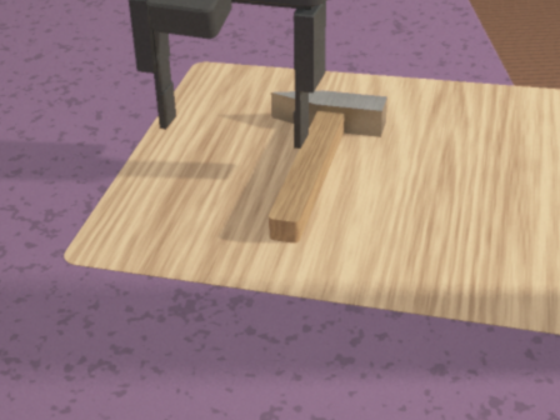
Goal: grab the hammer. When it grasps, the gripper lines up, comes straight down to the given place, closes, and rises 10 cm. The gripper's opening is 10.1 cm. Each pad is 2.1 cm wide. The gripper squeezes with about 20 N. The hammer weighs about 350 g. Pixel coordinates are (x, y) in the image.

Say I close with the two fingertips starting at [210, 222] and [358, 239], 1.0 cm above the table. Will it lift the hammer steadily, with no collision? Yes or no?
No
